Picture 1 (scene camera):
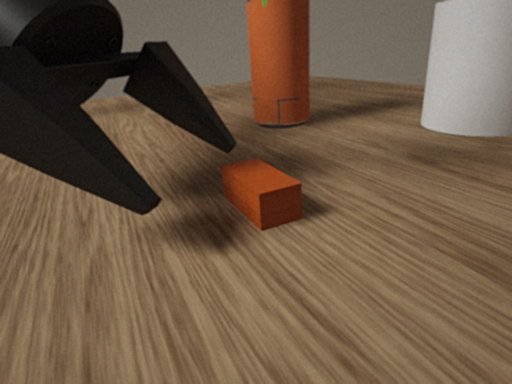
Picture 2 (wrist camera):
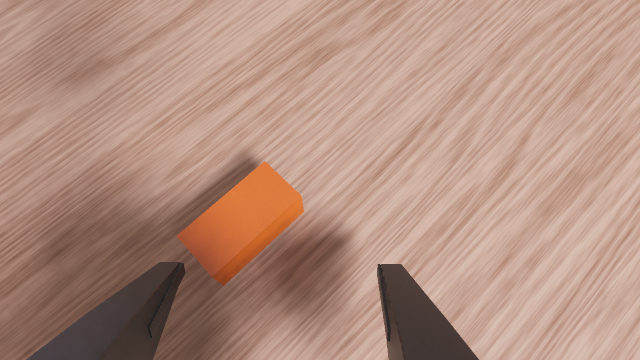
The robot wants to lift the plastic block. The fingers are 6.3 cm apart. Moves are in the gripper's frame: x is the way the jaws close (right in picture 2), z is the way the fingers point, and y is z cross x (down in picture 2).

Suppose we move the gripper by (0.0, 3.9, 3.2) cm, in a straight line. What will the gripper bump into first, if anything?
The table
